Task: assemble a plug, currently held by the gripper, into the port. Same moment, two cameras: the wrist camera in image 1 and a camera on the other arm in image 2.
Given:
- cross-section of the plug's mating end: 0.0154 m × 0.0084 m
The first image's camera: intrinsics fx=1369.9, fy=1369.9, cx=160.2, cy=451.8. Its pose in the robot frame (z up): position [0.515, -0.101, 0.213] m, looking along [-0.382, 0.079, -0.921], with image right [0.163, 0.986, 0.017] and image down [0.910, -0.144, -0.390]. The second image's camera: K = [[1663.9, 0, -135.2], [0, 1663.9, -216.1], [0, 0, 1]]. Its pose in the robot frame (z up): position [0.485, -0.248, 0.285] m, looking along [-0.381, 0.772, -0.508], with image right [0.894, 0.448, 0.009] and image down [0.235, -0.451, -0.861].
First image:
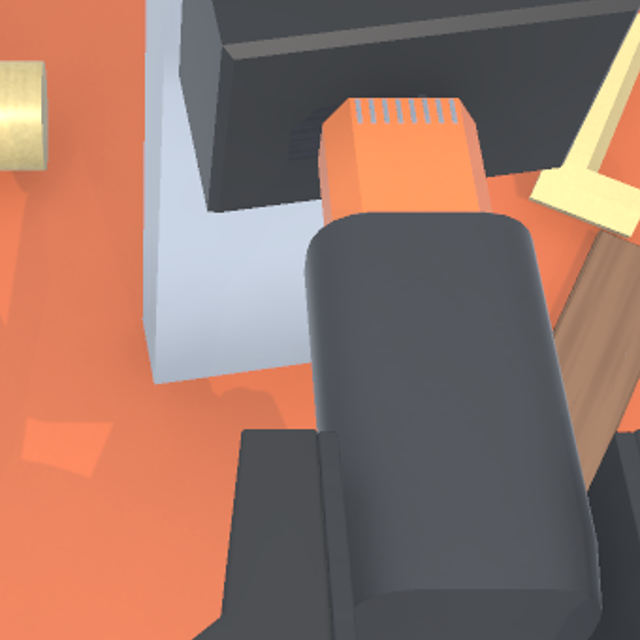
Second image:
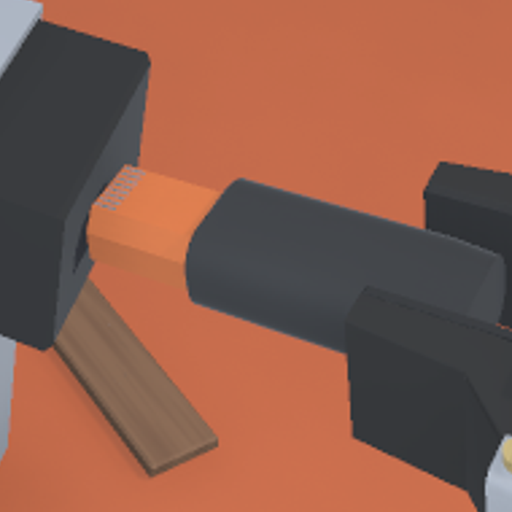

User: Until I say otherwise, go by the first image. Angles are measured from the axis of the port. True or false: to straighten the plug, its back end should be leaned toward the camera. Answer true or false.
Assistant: false
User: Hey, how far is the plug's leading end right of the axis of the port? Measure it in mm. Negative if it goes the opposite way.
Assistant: 3
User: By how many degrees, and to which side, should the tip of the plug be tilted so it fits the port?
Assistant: 5° to the left
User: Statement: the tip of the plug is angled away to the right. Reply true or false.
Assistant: true
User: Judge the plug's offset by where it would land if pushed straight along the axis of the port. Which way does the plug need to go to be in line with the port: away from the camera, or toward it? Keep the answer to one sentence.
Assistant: It needs to go away from the camera.
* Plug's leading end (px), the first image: [397, 128]
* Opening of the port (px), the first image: [365, 126]
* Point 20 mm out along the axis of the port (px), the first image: [410, 294]
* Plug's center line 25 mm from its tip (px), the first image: [424, 315]
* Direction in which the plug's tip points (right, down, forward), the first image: [0.00, -0.82, 0.57]
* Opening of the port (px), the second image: [92, 221]
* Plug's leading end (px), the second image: [110, 206]
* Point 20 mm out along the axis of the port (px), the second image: [218, 266]
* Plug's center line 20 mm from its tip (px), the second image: [229, 243]
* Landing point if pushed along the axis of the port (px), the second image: [99, 202]
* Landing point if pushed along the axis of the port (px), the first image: [393, 113]
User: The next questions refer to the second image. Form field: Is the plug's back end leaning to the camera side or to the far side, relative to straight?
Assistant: The back end leans 15° to the camera side.
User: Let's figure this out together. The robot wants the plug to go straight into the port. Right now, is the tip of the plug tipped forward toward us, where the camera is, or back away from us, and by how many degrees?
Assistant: Back away from us, 15 degrees.
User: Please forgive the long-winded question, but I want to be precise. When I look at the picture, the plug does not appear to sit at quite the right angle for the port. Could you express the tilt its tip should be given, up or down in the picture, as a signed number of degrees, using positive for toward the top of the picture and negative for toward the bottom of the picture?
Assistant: +2°
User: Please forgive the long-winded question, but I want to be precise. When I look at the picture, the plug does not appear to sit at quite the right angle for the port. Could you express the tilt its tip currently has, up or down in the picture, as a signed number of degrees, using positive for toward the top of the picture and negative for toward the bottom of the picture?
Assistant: -2°
